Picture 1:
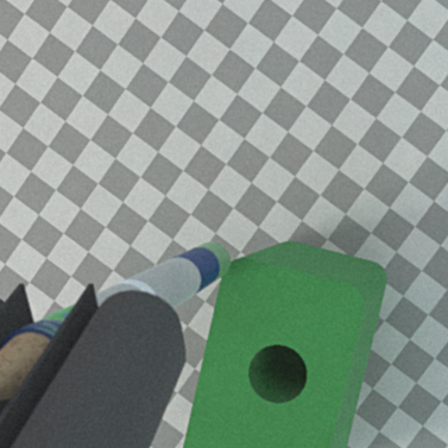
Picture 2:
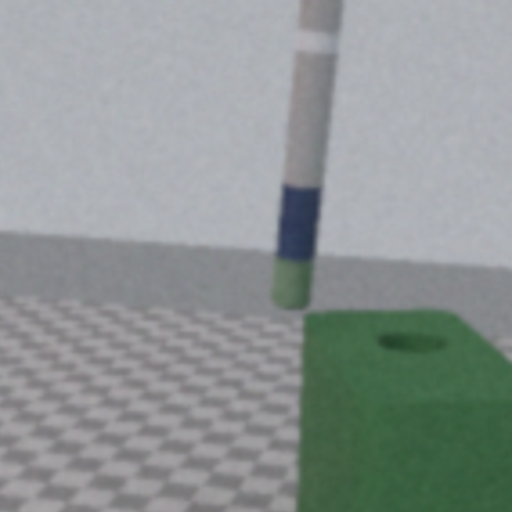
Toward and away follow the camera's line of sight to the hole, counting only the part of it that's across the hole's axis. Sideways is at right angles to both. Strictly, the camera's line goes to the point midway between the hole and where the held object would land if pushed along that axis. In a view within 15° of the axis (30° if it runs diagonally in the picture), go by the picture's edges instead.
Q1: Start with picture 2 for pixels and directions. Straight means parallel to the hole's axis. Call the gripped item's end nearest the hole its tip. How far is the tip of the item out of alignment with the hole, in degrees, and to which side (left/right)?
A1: 4.1 degrees, left

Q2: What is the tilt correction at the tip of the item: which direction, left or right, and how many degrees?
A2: Right, 4.1°

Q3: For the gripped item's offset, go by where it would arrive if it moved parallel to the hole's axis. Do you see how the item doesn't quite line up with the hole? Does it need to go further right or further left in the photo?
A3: It needs to go further right.

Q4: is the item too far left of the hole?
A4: yes

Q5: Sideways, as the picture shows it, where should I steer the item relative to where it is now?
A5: Further right

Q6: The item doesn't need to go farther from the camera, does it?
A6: No, it doesn't.

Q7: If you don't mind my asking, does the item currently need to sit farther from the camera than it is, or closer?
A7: closer

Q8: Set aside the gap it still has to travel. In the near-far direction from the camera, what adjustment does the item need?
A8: Move it nearer the camera.
